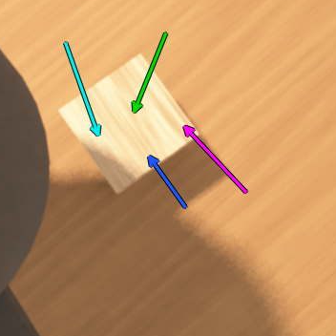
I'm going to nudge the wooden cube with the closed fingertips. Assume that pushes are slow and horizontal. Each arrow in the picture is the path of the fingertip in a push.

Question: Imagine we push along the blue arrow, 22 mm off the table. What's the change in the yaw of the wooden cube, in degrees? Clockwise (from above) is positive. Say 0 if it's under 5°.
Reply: 0
